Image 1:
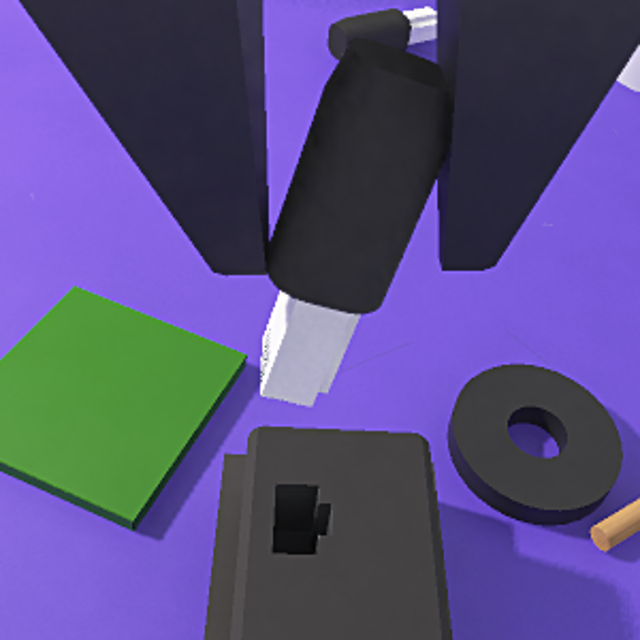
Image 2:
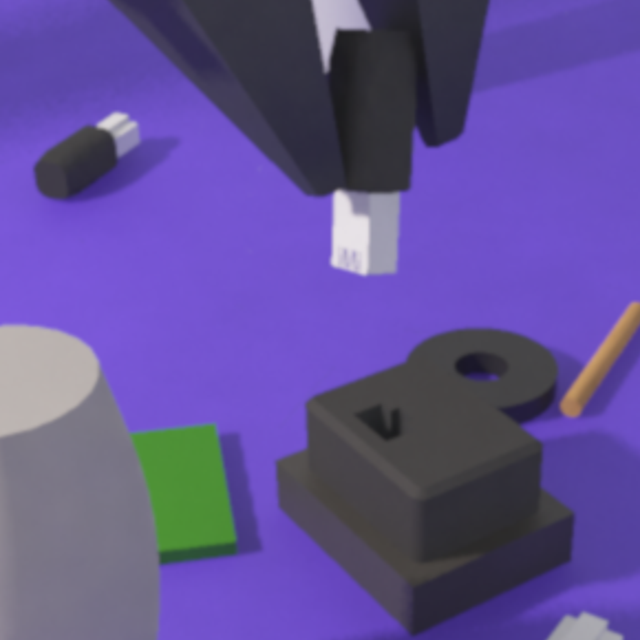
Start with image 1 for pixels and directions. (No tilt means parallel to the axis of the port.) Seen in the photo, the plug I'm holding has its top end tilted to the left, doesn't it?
No
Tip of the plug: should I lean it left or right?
Right.
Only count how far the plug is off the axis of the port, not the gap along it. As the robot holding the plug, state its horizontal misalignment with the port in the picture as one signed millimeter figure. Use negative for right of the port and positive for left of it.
+4.1 mm
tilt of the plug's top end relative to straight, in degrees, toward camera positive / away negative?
-15°
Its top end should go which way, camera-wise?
Toward the camera.
